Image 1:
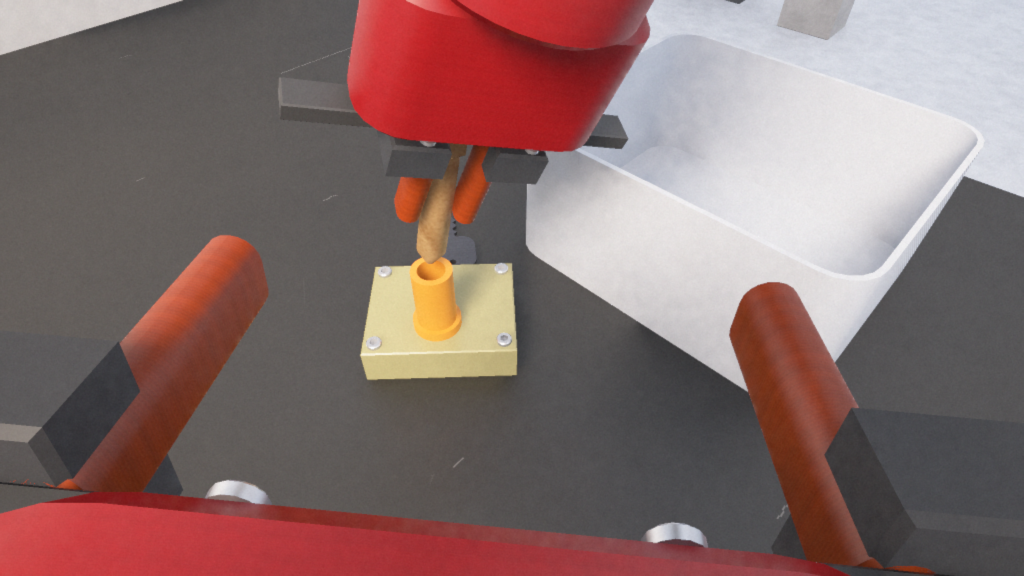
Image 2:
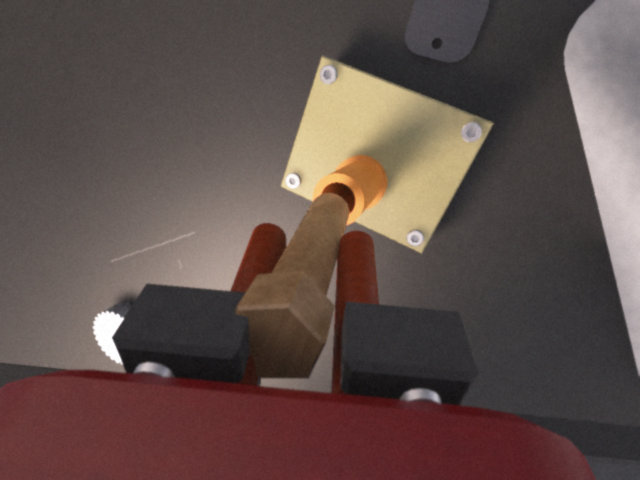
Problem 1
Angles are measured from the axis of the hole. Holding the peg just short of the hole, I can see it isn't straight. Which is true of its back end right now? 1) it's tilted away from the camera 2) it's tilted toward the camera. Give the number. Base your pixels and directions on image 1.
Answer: 2
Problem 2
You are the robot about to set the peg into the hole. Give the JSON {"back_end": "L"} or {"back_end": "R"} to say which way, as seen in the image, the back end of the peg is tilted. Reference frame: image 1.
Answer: {"back_end": "R"}
